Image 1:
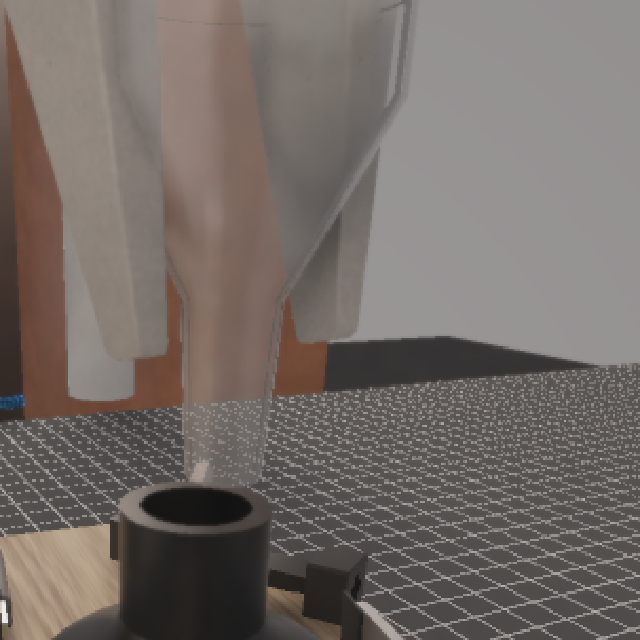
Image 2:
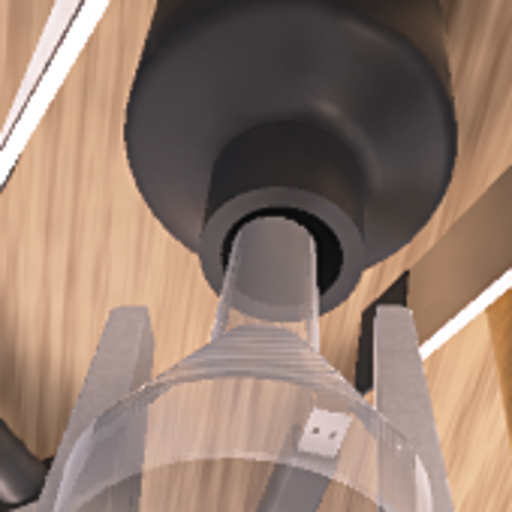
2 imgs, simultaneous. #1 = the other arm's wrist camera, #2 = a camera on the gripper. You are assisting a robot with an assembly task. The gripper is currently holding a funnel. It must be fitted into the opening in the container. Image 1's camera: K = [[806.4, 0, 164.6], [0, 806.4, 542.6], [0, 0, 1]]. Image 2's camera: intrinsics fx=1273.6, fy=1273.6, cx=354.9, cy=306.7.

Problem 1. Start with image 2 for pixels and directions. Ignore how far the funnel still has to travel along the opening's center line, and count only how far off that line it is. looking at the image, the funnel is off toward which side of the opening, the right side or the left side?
the left side
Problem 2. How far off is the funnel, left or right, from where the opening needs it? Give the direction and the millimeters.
1.0 mm left
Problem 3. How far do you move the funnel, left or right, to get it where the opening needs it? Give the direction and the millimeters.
1.0 mm right
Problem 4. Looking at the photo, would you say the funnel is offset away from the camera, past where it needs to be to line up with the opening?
No
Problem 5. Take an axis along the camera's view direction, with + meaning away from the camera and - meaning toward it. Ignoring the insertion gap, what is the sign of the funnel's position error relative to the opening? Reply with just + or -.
-
